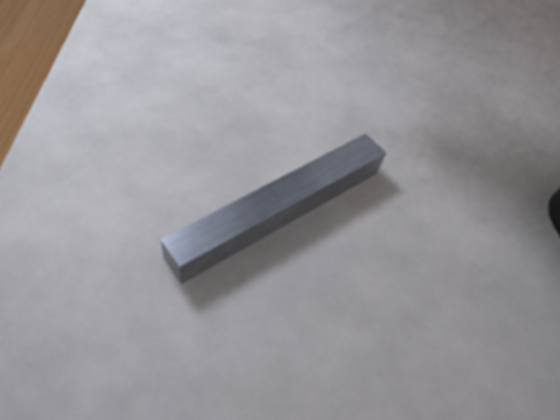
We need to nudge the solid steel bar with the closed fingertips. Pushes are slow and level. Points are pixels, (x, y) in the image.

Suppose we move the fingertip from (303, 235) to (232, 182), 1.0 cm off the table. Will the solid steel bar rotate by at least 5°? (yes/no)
yes
